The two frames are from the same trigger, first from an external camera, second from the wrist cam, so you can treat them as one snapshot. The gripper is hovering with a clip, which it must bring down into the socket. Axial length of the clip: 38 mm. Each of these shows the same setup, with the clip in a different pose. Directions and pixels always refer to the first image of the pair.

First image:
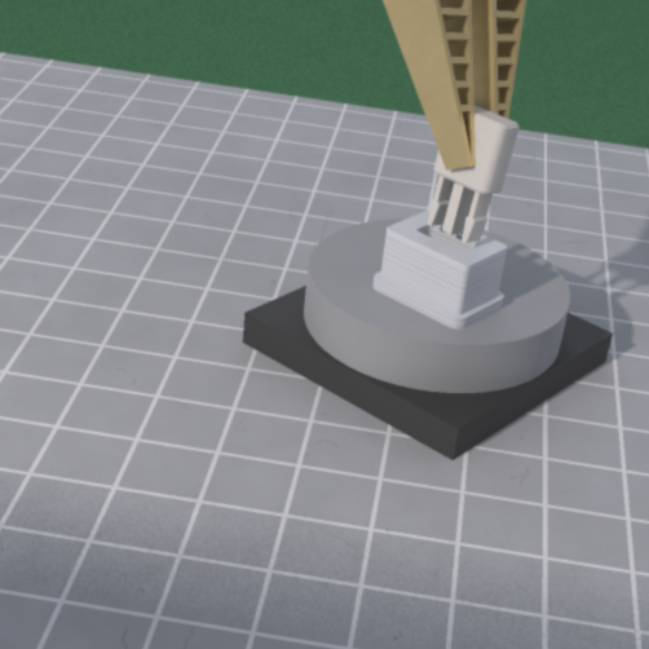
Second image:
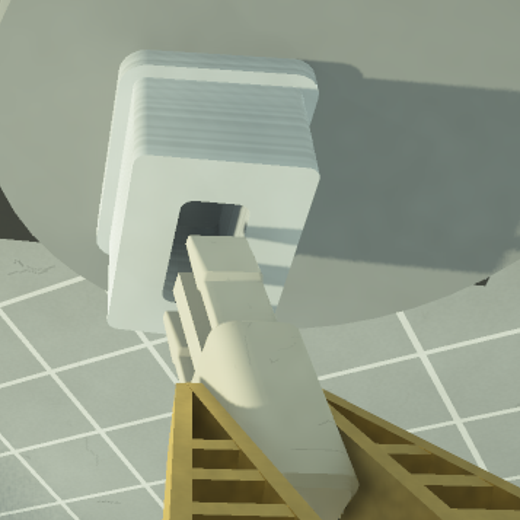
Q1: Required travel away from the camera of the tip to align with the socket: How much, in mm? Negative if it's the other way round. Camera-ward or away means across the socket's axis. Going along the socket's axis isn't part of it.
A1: 1

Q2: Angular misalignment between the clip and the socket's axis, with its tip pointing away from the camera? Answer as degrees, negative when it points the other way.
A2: -8
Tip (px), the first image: [453, 232]

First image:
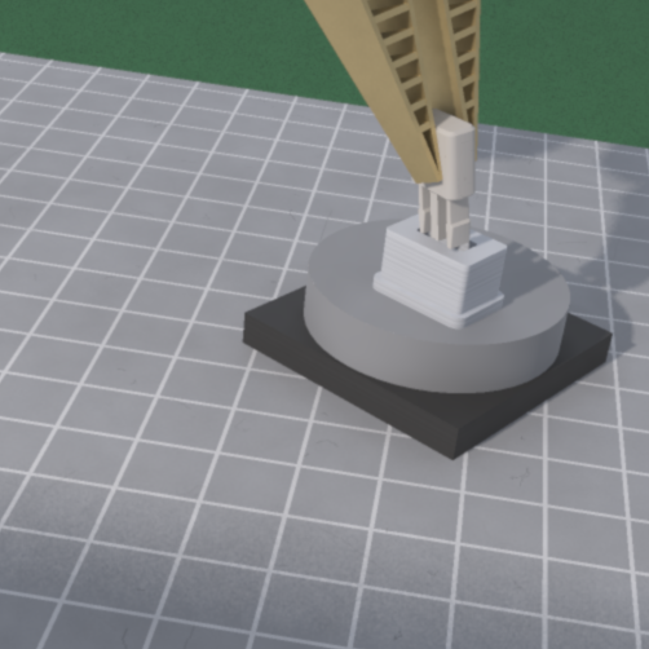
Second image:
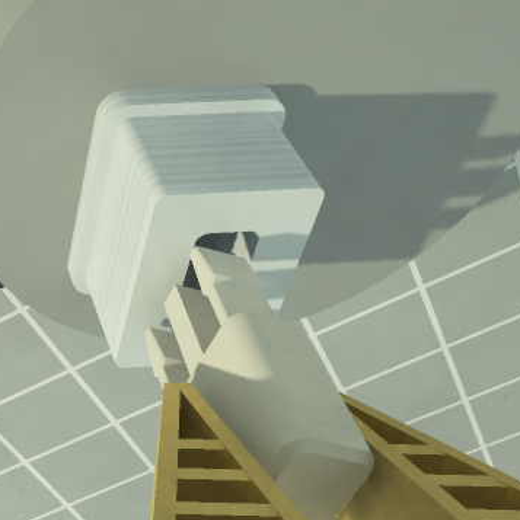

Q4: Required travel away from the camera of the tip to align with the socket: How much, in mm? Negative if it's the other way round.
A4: 3
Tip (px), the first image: [444, 236]

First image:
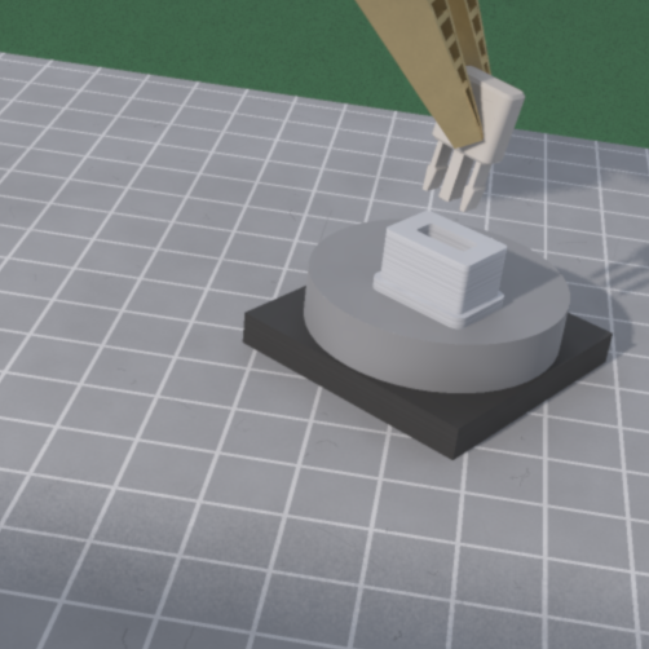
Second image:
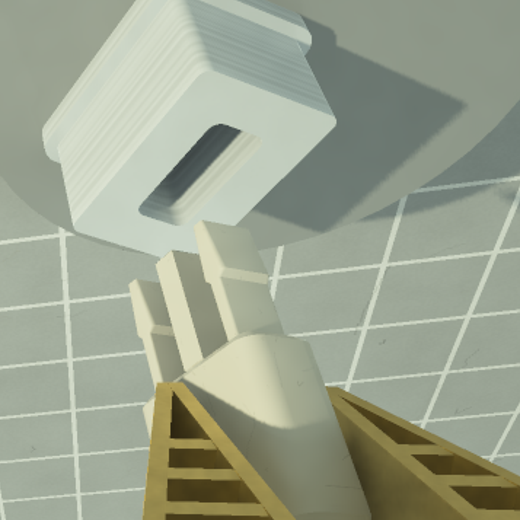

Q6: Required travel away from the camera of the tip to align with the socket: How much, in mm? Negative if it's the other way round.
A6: 5

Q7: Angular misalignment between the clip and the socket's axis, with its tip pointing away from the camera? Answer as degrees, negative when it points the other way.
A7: -2
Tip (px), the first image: [449, 198]

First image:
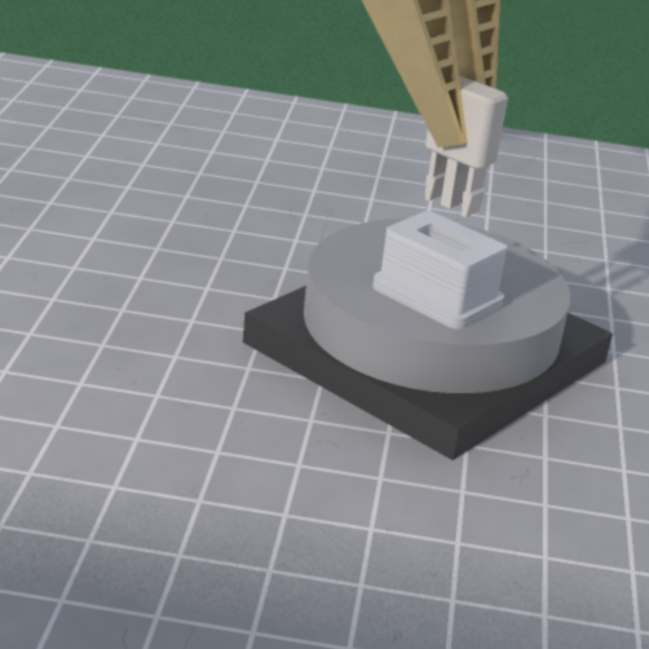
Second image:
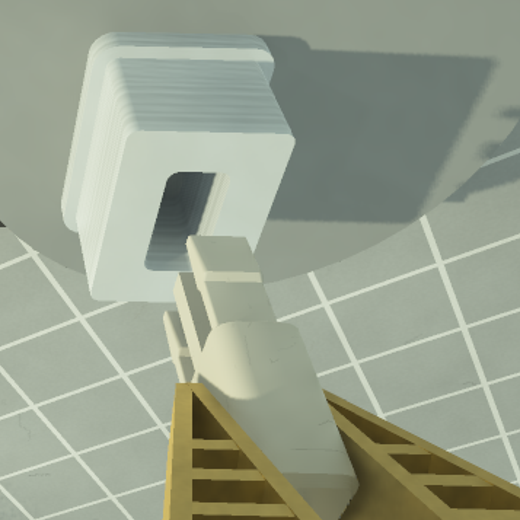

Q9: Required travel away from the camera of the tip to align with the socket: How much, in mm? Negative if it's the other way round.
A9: 0

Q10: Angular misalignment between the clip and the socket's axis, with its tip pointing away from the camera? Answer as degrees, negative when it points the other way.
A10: 0
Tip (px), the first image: [452, 205]

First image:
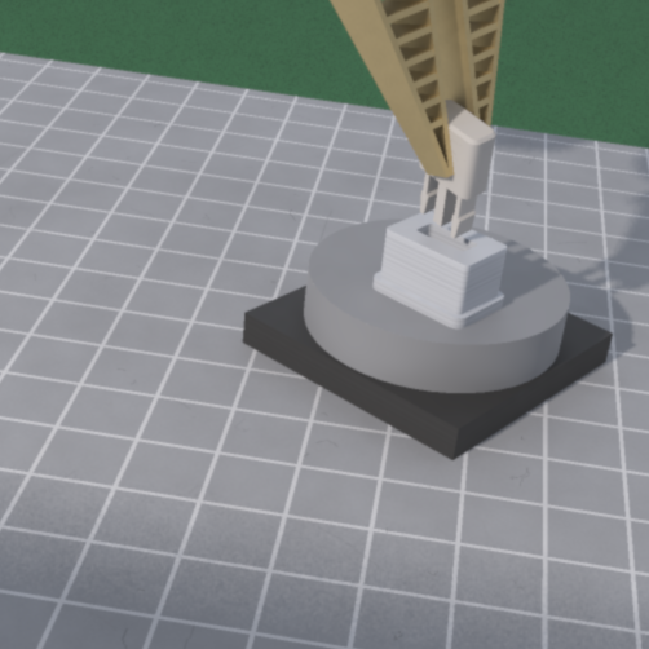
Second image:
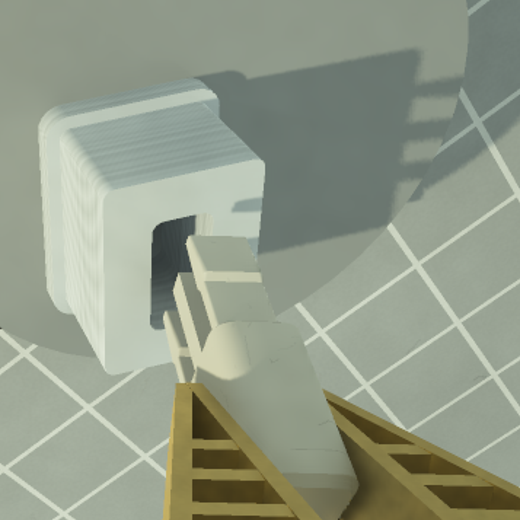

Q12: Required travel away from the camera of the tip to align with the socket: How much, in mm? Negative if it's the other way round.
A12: -2

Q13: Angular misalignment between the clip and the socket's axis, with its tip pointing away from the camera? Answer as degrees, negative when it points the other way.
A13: 15
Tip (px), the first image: [445, 220]
